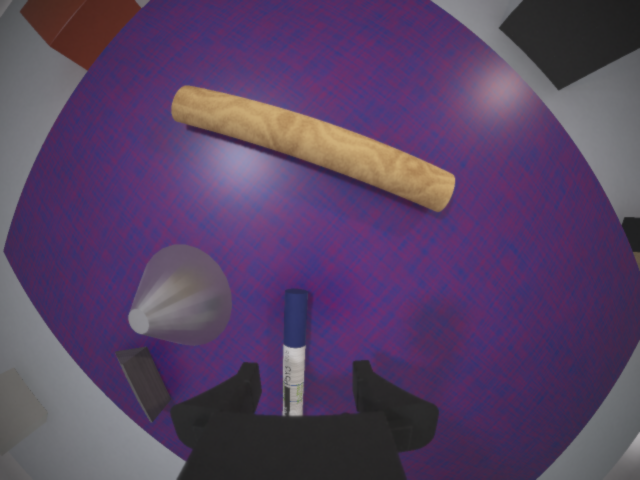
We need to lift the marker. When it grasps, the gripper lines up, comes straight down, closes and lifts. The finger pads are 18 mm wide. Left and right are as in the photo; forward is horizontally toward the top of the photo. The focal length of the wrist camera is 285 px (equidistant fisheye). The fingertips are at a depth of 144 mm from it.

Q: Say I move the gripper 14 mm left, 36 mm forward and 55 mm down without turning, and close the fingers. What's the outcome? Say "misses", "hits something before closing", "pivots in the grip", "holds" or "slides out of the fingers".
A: holds

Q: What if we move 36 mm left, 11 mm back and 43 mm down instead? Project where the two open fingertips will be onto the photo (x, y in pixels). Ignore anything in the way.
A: (225, 357) and (294, 359)

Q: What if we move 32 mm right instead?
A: (318, 379) and (408, 372)

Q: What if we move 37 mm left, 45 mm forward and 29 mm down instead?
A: (209, 287) and (287, 287)

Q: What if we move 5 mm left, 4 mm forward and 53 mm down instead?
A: (267, 336) and (337, 334)

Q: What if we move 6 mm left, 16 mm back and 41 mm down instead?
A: (264, 368) and (336, 367)

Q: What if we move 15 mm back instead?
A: (262, 399) and (351, 398)

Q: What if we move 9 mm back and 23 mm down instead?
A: (268, 371) and (347, 370)
